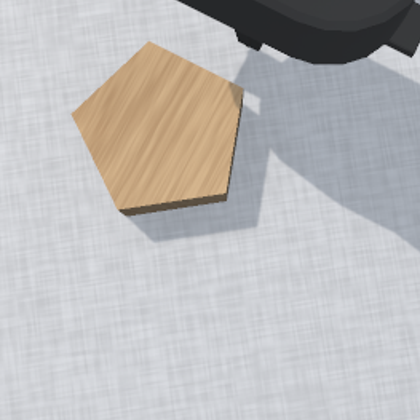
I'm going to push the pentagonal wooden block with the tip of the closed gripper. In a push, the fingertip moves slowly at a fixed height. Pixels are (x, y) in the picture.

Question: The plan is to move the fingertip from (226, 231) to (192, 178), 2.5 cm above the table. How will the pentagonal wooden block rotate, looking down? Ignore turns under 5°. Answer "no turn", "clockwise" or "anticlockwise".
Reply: no turn
